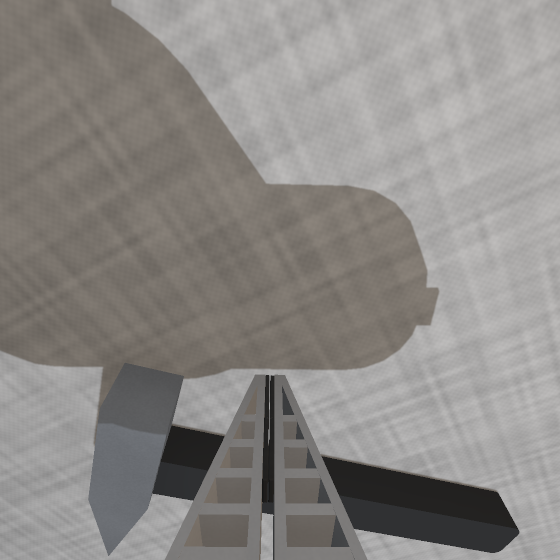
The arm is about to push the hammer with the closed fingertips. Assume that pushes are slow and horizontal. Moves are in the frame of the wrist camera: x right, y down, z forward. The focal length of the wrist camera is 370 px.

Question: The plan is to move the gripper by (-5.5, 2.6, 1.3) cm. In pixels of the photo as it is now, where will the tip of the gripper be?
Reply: (120, 447)

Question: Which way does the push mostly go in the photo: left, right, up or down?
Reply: left

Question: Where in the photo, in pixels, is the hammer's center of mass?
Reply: (157, 459)

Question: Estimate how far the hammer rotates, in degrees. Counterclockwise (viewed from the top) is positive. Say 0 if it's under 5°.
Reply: 26

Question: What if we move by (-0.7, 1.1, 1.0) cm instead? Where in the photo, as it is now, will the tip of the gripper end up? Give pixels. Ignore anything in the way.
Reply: (251, 409)
